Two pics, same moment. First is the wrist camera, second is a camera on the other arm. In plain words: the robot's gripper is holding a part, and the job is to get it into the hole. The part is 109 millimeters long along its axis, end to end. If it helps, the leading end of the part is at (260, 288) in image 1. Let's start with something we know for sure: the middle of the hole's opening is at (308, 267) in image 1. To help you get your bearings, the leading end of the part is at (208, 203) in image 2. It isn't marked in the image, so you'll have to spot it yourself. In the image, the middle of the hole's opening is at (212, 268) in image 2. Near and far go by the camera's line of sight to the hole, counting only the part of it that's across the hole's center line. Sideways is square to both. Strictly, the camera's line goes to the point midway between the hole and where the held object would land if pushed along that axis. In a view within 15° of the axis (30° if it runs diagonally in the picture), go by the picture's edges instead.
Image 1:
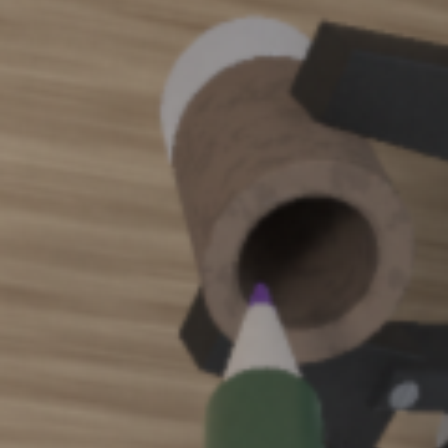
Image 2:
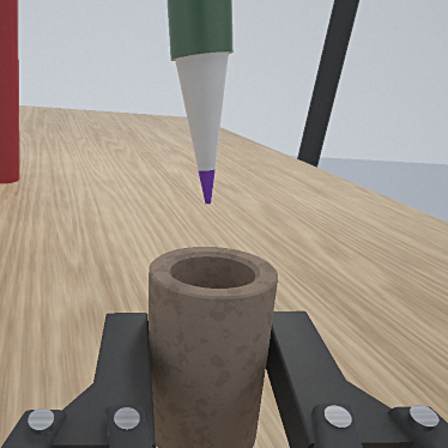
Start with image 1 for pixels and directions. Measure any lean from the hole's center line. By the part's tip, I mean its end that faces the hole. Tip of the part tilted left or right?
Right
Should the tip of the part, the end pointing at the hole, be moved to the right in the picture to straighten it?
No
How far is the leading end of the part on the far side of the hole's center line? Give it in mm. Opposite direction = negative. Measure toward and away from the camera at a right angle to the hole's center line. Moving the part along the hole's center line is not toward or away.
-5.5
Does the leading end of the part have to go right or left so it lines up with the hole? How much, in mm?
right, 6.2 mm
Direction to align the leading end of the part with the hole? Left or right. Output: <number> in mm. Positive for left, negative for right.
-6.2
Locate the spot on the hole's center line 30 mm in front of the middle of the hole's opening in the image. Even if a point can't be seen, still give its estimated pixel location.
(351, 378)
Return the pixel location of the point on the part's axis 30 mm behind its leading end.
(262, 422)
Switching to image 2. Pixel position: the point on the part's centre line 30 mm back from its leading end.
(201, 51)
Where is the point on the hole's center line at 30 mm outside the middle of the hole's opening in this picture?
(223, 119)
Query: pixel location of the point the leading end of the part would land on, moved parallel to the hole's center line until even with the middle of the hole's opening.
(204, 254)
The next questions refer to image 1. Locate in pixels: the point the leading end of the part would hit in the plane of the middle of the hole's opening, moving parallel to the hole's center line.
(247, 249)
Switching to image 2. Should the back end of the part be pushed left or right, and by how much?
Right, 6°
